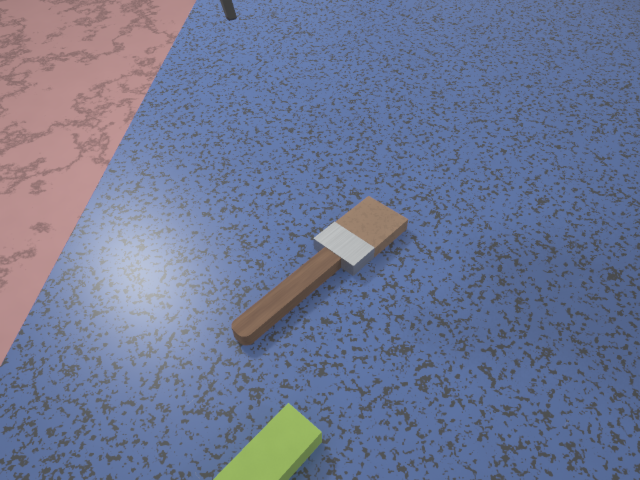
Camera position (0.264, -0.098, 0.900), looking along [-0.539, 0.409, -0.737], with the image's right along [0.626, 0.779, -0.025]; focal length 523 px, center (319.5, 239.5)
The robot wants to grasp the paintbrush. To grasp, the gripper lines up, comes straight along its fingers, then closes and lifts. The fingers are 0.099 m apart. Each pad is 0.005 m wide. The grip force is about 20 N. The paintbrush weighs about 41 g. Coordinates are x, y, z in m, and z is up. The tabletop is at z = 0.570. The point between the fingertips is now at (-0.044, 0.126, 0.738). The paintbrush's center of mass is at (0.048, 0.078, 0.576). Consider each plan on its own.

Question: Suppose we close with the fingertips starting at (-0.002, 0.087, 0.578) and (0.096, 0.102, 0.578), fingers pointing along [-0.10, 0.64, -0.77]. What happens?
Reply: It's held firmly, and lifts cleanly.

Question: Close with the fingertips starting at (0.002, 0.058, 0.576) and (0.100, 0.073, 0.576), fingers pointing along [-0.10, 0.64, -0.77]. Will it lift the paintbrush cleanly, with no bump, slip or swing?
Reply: Yes.
